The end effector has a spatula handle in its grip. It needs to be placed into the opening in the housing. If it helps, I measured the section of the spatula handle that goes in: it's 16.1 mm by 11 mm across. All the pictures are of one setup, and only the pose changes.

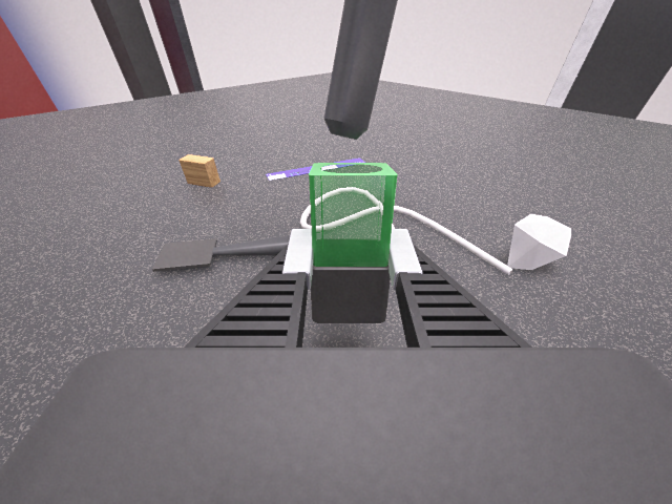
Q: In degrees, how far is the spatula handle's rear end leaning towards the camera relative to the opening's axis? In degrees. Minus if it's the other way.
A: -6
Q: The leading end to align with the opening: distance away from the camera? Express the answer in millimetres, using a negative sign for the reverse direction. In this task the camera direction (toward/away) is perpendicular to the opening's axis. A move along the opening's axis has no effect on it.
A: 4
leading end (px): [343, 136]
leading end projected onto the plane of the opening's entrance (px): [343, 170]
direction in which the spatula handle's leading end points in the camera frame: [-0.21, 0.91, 0.36]
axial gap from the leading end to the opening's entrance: 11 mm

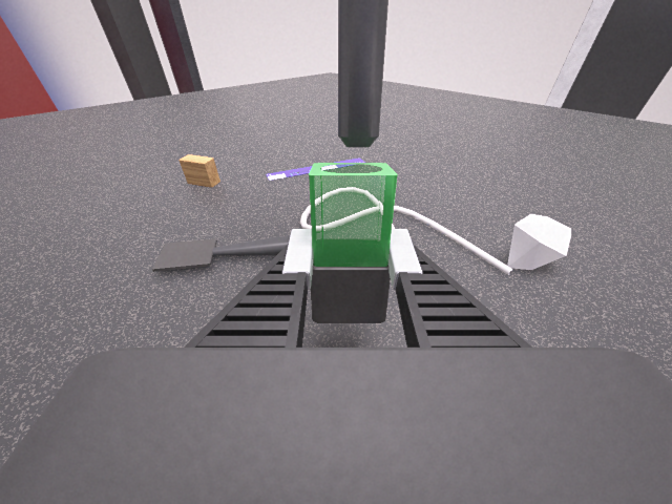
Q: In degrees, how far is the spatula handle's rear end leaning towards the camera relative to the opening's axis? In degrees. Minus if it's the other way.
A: 1
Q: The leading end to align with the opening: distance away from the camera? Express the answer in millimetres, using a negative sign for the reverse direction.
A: -9
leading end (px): [358, 146]
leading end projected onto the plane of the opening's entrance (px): [357, 164]
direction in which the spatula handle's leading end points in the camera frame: [0.00, 0.88, 0.48]
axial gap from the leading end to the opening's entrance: 7 mm

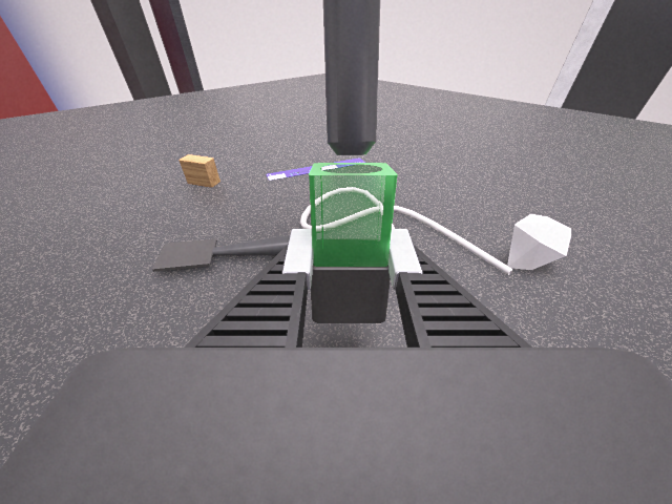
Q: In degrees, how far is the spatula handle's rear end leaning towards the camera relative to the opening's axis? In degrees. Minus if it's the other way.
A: -7
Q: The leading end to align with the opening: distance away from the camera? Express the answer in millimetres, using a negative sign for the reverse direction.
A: 12
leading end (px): [351, 155]
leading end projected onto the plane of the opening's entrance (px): [351, 174]
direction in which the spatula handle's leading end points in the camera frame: [0.02, 0.94, 0.35]
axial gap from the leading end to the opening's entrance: 6 mm

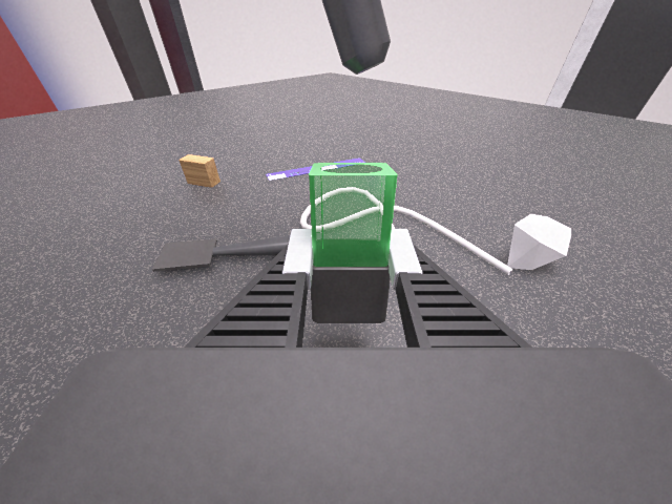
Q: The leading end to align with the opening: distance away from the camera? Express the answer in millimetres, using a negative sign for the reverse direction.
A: 1
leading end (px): [370, 68]
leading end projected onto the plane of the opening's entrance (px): [365, 169]
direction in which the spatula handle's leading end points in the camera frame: [0.37, 0.83, 0.42]
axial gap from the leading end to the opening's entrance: 32 mm
